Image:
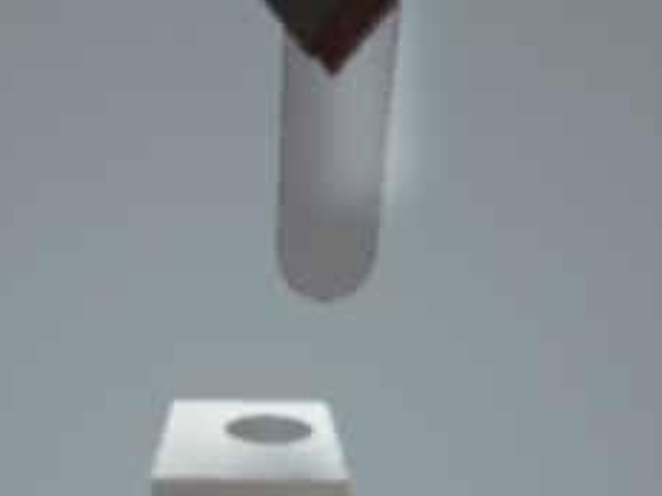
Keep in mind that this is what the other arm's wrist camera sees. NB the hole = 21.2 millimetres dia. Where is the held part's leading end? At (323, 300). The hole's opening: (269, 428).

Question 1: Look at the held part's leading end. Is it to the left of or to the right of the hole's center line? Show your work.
Leading end at (323, 300), hole at (269, 428)
Gap along the axis ≈ 28.7 mm
Pushed straight in, it lands at (314, 429)
Its miss has a component of 45.7 px to the right
Scale that way ≈ 4.31 px/mm
Offset = 45.7 / 4.31 = 10.6 mm
Answer: right
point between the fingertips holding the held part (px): (357, 22)
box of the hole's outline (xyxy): [224, 413, 314, 444]
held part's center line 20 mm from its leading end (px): (330, 193)
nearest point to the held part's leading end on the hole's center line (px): (273, 298)
